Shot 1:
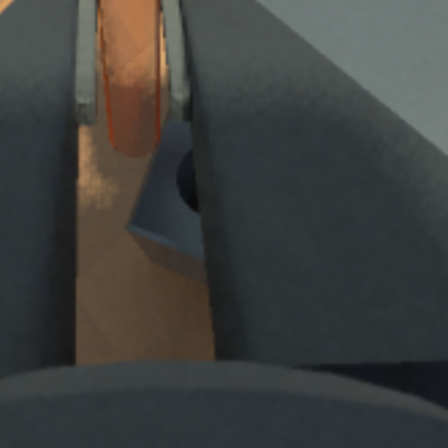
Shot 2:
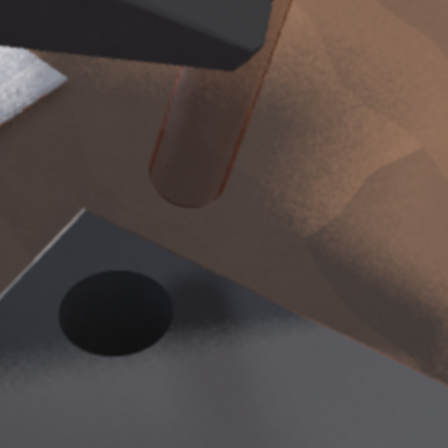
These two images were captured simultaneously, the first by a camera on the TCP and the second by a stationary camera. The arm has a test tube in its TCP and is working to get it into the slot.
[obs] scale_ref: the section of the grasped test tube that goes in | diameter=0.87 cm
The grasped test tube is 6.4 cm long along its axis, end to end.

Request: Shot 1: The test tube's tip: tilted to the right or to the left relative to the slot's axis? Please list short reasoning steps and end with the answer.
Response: Tip at (134, 136)
30 mm back along its center line: (129, 31)
If it were straight, that would be at (108, 81)
The difference has a component of 21.0 px to the right
At about 6.99 px/mm, that's 21.0 / 6.99 = 3.0 mm
Its back end leans asin(3.0 / 30) = 6° that way, so its tip points to the left
=> left
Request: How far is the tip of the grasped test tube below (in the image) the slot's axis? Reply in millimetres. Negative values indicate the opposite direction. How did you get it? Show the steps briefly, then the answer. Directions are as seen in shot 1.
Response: Tip at (134, 136), slot at (212, 179)
Gap along the axis ≈ 9.6 mm
Pushed straight in, it lands at (141, 149)
Its miss has a component of 32.0 px toward the top of the picture
Scale that way ≈ 5.86 px/mm
Offset = 32.0 / 5.86 = 5.5 mm
=> -5.5
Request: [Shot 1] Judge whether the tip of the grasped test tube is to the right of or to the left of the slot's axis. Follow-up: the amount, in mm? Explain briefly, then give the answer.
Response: Tip at (134, 136), slot at (212, 179)
Gap along the axis ≈ 9.6 mm
Pushed straight in, it lands at (141, 149)
Its miss has a component of 69.9 px to the left
Scale that way ≈ 5.7 px/mm
Offset = 69.9 / 5.7 = 12.3 mm
=> left, 12.3 mm
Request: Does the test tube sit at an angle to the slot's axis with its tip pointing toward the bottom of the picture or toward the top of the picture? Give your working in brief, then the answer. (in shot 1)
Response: Tip at (134, 136)
30 mm back along its center line: (129, 31)
If it were straight, that would be at (108, 81)
The difference has a component of 51.3 px toward the top of the picture
At about 6.78 px/mm, that's 51.3 / 6.78 = 7.6 mm
Its back end leans asin(7.6 / 30) = 15° that way, so its tip points toward the bottom of the picture
=> down
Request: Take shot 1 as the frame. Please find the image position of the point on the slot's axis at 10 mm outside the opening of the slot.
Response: (209, 166)
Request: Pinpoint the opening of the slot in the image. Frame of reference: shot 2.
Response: (115, 312)
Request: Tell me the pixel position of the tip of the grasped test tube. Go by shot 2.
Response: (186, 178)
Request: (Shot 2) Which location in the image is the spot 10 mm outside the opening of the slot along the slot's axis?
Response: (111, 250)
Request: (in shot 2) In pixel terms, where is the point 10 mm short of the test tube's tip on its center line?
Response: (204, 125)
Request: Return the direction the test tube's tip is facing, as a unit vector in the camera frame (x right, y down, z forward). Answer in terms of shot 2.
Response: [-0.20, 0.60, 0.78]
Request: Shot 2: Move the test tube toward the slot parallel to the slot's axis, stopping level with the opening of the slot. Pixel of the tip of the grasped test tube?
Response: (189, 238)
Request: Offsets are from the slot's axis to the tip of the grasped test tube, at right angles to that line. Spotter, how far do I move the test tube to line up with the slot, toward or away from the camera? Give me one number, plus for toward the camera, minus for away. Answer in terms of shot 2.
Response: +10.3 mm
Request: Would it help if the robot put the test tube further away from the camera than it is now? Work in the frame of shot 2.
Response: No
